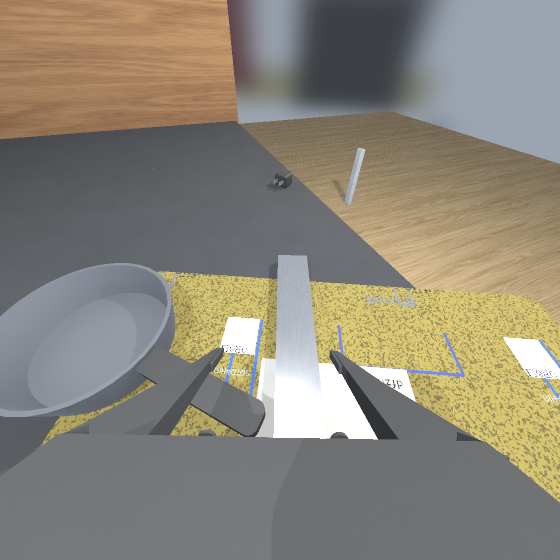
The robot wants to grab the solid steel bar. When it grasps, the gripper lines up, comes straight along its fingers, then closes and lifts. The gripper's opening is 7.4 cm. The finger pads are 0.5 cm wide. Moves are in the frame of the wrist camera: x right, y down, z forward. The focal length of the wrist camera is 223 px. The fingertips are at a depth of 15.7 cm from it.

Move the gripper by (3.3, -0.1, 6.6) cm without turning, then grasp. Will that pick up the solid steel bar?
Yes.

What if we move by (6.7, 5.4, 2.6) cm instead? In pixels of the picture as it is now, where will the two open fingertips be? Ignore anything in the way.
(314, 406) and (403, 408)

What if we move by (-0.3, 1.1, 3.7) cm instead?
(230, 350) and (315, 352)

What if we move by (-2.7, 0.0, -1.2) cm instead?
(176, 357) and (291, 359)
